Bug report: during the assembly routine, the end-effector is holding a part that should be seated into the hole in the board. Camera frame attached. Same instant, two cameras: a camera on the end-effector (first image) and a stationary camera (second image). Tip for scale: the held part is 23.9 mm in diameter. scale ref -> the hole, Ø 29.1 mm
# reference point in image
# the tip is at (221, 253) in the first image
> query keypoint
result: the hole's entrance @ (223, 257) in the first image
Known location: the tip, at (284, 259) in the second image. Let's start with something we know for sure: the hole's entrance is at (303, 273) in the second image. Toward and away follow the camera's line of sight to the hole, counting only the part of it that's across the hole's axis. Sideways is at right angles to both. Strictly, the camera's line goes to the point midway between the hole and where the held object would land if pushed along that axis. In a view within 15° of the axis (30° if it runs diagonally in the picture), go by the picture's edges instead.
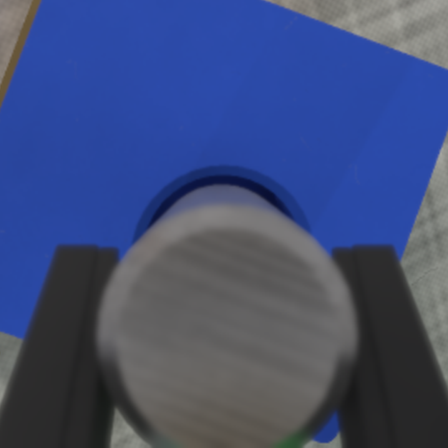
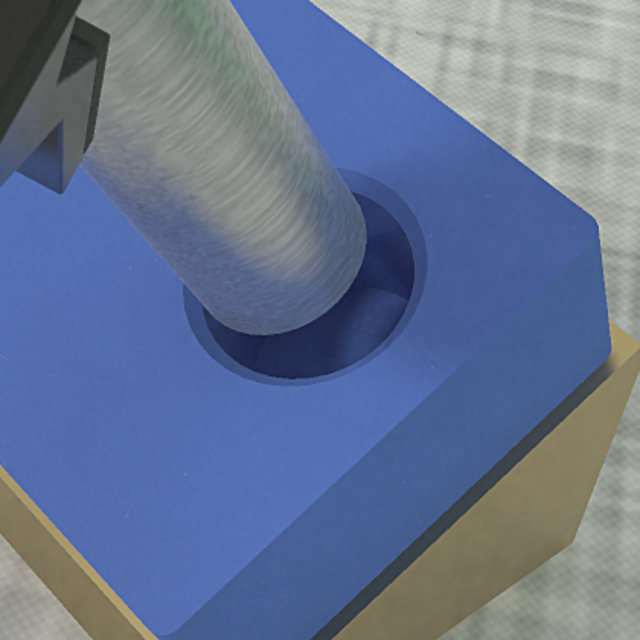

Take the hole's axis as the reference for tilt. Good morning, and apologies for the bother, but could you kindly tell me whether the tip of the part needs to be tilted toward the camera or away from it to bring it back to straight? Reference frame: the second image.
Away
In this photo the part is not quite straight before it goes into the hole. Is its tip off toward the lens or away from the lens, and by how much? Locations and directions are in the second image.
Toward the lens, 2.8°
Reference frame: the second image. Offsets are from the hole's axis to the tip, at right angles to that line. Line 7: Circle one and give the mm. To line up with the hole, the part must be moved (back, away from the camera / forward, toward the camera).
Forward, toward the camera, 0.8 mm
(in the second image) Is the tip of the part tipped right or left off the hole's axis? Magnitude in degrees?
7.3 degrees right
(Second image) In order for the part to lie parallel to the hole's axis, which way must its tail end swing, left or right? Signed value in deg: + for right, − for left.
7.3
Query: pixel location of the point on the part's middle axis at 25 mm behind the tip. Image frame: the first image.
(222, 271)
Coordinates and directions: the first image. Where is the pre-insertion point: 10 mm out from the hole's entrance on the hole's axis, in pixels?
(227, 271)
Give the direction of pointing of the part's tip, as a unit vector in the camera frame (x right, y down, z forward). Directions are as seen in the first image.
[0.00, 0.13, 0.99]
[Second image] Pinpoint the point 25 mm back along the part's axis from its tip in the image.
(207, 157)
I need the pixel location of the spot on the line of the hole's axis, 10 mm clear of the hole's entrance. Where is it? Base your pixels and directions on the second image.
(285, 234)
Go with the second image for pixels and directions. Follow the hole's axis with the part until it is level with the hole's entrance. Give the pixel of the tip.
(290, 273)
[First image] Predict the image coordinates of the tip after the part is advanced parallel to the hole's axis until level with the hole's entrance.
(220, 248)
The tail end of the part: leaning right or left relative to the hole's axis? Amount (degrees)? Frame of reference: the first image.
3.7 degrees left
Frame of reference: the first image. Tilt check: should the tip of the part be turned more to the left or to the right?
left
